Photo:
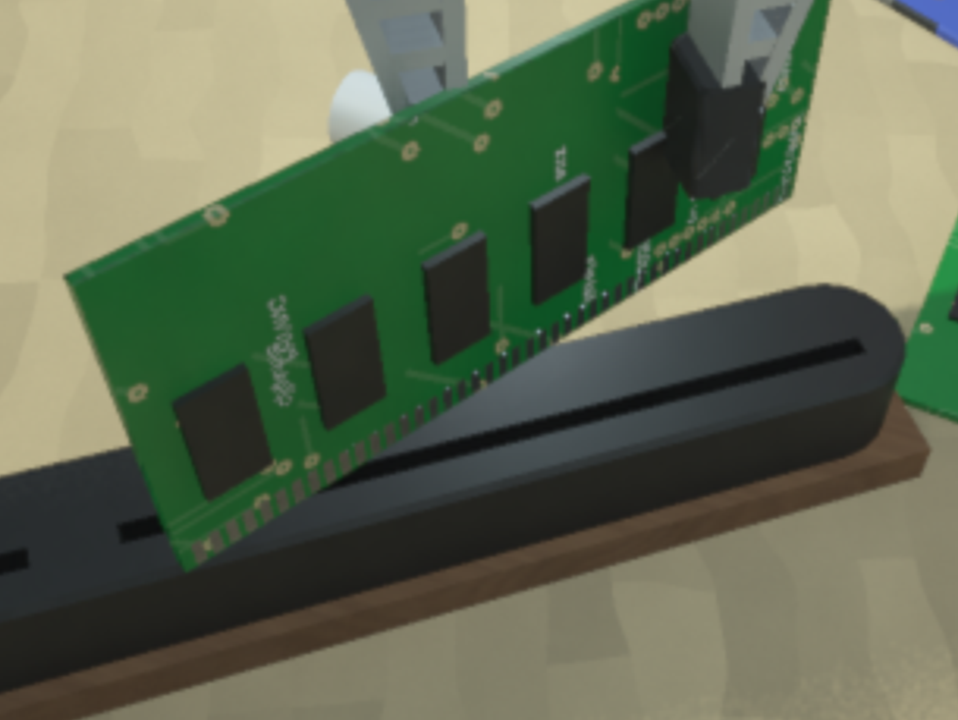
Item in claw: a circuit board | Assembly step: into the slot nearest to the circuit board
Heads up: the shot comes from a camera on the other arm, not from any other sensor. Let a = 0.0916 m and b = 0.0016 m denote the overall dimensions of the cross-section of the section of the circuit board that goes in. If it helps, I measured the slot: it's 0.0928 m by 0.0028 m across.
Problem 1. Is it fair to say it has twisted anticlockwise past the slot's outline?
Yes
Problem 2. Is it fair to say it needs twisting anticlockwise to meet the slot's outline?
No
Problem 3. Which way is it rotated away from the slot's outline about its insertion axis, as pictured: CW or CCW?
CCW
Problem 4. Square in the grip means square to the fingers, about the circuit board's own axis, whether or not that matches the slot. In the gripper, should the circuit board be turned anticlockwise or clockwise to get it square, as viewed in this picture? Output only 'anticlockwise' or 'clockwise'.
clockwise
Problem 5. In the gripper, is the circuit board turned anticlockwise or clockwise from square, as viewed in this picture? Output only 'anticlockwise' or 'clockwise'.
anticlockwise
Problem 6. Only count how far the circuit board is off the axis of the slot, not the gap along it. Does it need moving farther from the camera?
No.
